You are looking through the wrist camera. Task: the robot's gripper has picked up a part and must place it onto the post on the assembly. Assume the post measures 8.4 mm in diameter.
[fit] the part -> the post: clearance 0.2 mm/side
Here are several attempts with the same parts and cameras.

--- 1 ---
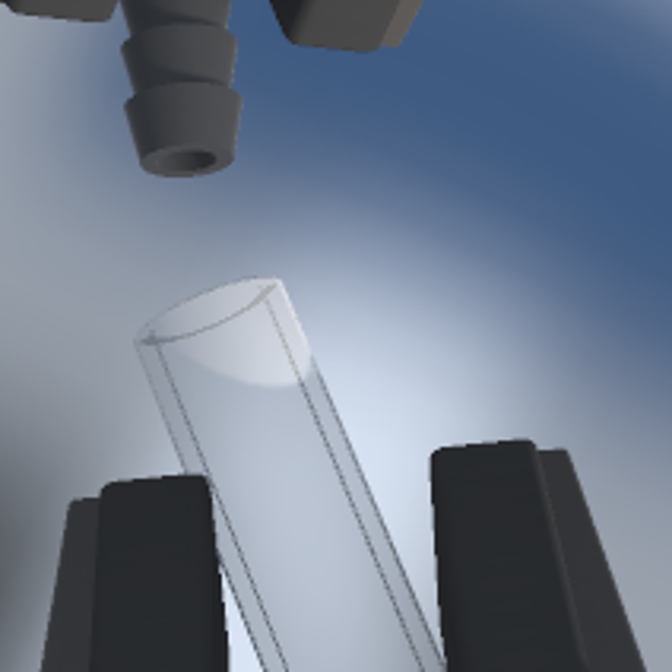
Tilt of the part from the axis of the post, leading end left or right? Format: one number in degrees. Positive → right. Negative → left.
-17.7
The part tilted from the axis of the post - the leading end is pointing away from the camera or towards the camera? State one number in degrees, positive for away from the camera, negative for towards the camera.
-1.3
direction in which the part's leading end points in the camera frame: [-0.41, -0.85, 0.33]
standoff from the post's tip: 7.4 mm

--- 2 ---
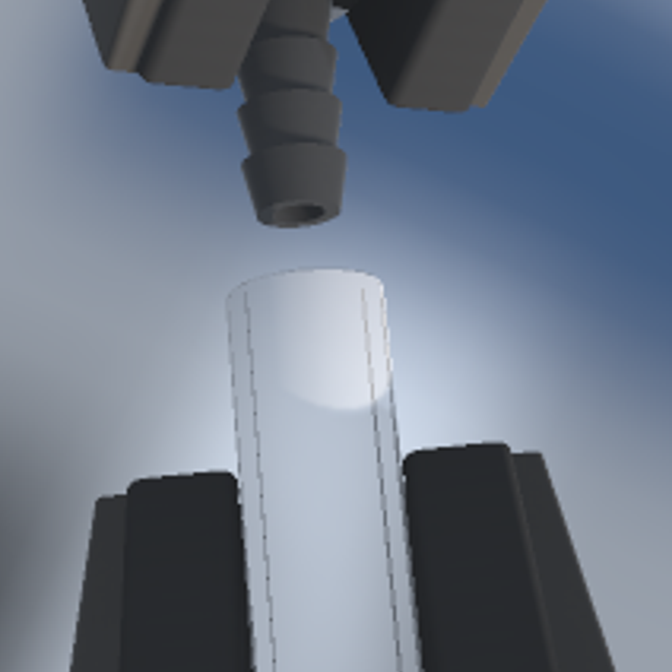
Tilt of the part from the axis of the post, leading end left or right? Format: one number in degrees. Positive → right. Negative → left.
0.0
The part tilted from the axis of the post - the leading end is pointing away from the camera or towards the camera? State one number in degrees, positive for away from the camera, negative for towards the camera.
0.0
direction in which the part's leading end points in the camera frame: [-0.11, -0.91, 0.41]
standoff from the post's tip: 7.5 mm

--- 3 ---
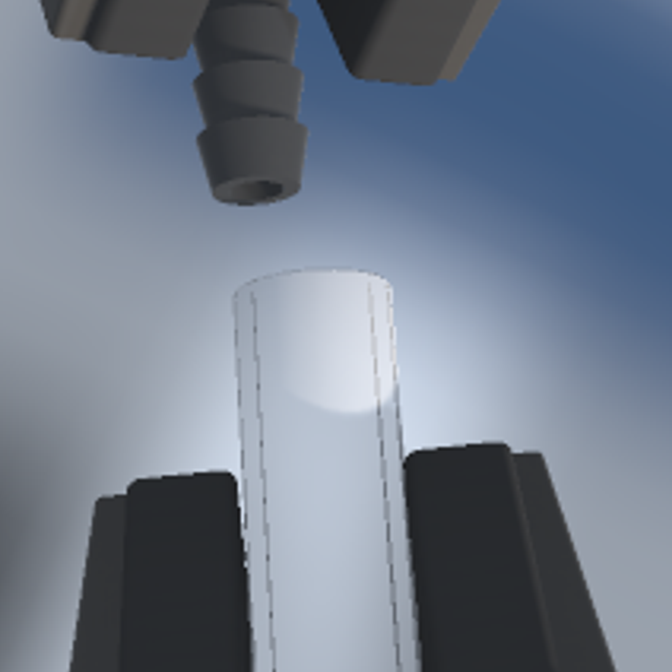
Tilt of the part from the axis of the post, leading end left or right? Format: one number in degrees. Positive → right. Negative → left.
1.0
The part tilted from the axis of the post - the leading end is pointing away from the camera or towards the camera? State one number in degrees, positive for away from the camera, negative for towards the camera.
-0.7
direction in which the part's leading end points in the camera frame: [-0.09, -0.92, 0.39]
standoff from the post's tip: 6.8 mm

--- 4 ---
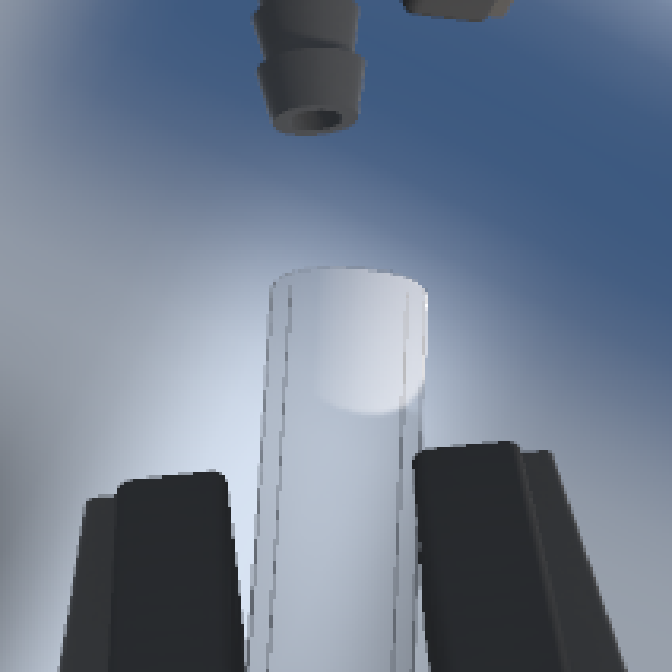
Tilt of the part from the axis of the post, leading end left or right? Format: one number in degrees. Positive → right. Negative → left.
8.0
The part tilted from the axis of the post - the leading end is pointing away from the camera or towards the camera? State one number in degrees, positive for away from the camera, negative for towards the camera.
0.7
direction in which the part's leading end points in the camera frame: [0.03, -0.91, 0.42]
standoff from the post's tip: 12.7 mm

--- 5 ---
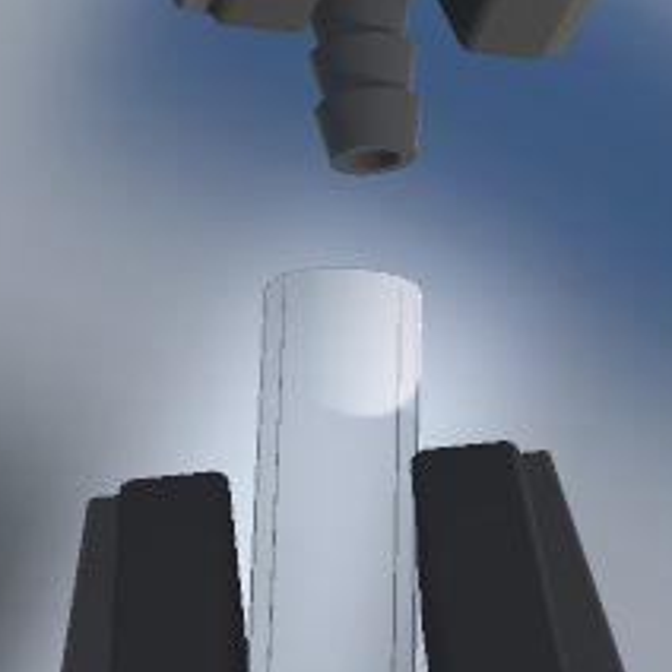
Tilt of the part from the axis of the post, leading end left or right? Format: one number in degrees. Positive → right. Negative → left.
6.9
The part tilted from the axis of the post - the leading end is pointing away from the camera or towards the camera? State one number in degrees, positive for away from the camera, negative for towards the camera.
0.5
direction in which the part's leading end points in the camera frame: [0.01, -0.91, 0.41]
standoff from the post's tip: 9.3 mm

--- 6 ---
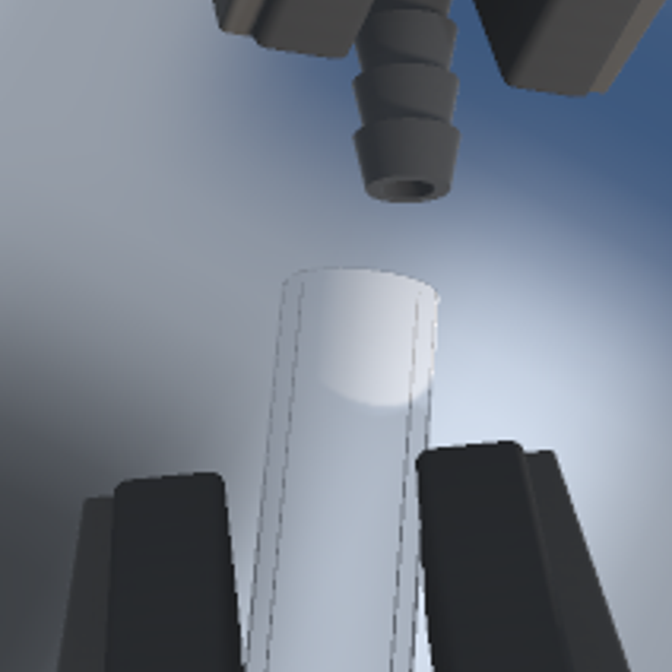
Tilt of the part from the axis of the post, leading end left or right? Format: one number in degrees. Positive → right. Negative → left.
5.3
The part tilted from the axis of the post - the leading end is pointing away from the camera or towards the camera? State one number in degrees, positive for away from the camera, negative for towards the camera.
0.0
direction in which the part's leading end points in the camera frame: [0.06, -0.91, 0.41]
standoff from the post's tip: 8.1 mm
